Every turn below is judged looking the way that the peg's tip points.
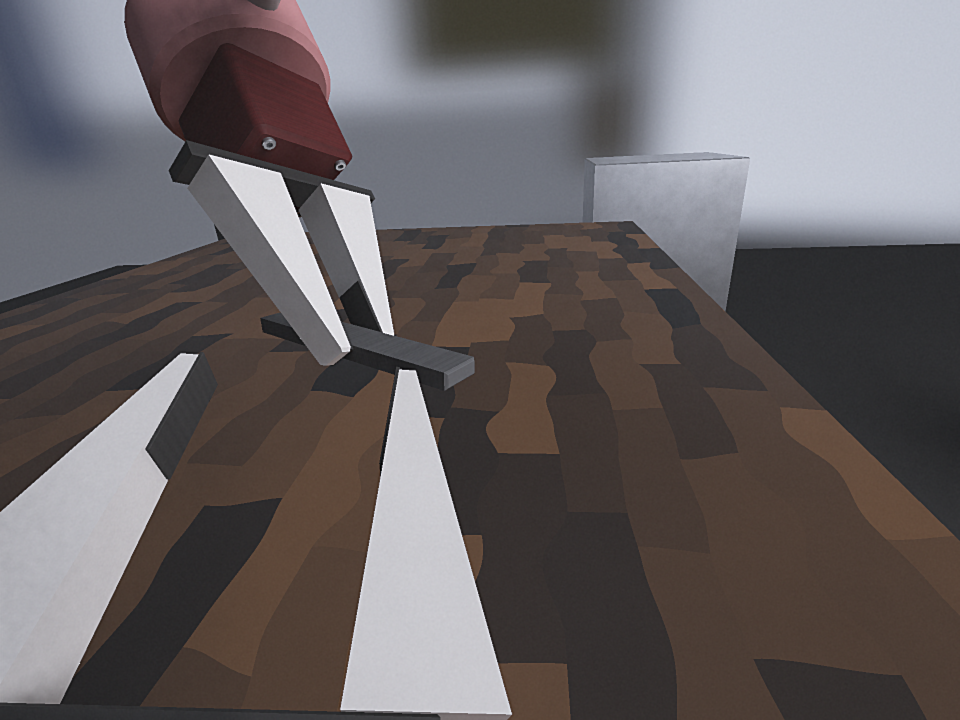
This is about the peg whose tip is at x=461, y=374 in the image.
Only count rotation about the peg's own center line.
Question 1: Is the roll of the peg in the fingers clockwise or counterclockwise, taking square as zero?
Clockwise
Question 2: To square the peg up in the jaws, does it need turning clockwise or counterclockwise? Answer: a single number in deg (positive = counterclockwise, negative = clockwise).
+13
